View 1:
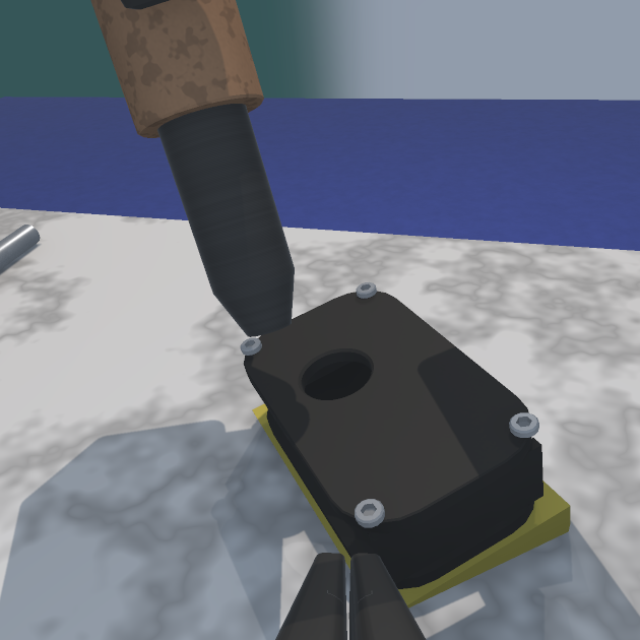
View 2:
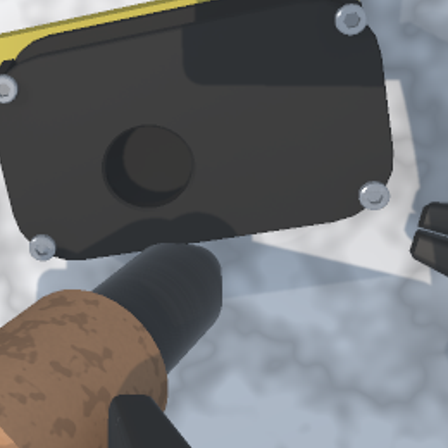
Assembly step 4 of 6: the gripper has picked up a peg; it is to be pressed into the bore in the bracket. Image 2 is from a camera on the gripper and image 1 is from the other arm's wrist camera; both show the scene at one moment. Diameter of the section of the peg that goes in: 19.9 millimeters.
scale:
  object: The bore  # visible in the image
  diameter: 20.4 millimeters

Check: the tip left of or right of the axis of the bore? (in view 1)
left
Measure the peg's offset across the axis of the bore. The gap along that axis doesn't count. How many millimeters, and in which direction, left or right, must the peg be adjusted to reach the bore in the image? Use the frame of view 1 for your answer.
12.4 mm, right
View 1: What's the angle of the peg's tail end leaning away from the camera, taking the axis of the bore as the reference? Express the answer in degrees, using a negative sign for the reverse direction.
24
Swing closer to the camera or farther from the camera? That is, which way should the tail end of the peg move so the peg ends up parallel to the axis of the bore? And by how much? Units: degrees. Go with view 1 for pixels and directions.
closer, 24 degrees
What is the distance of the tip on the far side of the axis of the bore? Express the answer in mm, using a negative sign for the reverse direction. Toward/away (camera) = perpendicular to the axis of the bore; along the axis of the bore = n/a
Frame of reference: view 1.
-10.4
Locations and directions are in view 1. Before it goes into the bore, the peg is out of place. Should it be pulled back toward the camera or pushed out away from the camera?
Pushed out
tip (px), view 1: (269, 329)
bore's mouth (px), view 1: (335, 373)
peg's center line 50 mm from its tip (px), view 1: (199, 110)
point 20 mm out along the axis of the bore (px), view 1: (317, 315)
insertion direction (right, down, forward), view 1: [0.23, 0.73, 0.65]
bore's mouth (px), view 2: (148, 169)
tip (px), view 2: (196, 269)
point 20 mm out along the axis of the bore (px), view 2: (148, 199)
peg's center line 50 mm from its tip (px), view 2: (85, 372)
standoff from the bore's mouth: 27.6 mm
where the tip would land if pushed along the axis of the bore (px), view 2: (190, 219)
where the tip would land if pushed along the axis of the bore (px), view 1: (300, 411)
